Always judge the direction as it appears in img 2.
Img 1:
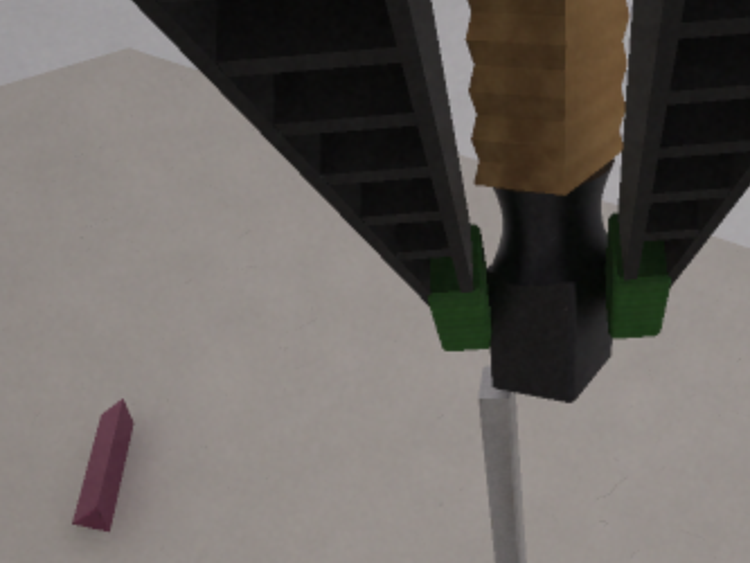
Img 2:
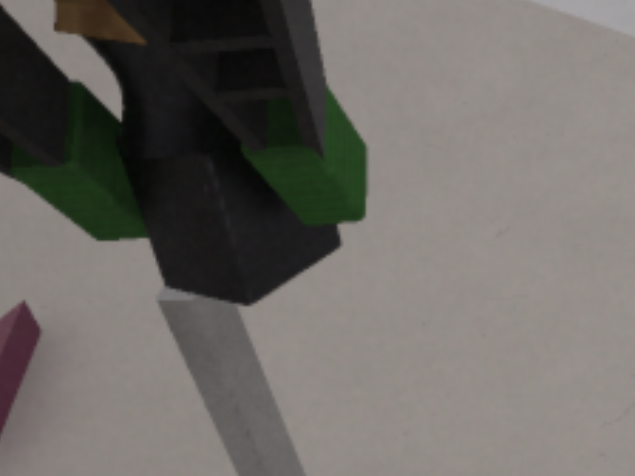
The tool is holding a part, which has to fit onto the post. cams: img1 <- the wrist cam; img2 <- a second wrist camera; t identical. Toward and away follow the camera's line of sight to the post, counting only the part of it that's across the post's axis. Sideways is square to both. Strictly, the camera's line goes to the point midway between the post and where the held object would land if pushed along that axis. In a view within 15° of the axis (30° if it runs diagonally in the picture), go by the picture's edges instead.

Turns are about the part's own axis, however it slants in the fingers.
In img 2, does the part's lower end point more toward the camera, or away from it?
Away
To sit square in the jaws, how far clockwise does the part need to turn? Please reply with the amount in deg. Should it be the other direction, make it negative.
-25
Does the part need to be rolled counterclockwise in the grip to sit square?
Yes
